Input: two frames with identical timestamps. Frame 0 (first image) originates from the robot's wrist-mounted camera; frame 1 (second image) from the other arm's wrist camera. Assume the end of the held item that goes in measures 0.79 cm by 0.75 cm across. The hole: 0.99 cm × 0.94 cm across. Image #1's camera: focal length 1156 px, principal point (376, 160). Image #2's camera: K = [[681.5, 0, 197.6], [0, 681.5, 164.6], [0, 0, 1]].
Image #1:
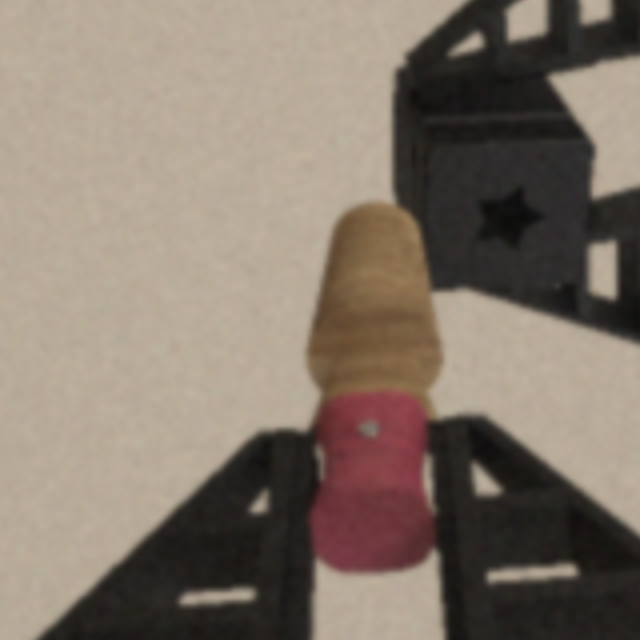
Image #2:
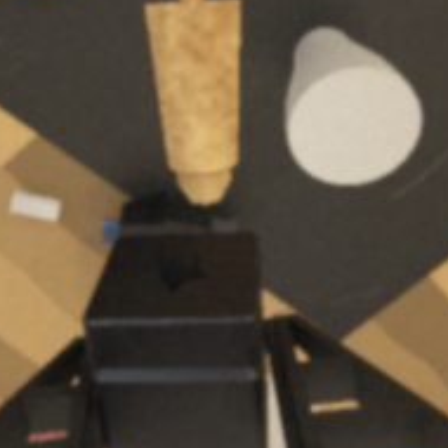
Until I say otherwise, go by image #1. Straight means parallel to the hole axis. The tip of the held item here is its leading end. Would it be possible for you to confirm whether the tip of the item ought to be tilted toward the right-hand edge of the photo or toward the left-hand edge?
It ought to be tilted toward the left-hand edge.
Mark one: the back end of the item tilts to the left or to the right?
left
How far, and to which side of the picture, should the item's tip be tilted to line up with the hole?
7° to the left
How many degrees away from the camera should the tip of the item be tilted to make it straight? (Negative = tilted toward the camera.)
-3°
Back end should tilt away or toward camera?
away
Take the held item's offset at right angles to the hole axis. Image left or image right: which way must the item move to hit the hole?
Image right
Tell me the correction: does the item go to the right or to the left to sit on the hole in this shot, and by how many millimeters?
To the right, 15 millimeters
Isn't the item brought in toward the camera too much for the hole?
Yes
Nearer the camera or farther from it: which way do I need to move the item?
Farther from it.
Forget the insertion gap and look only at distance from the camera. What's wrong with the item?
Too close to the camera.
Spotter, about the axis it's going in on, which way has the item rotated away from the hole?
Counterclockwise
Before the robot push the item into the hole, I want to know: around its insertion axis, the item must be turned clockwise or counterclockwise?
Clockwise
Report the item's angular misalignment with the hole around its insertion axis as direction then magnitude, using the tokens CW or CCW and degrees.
CCW 6
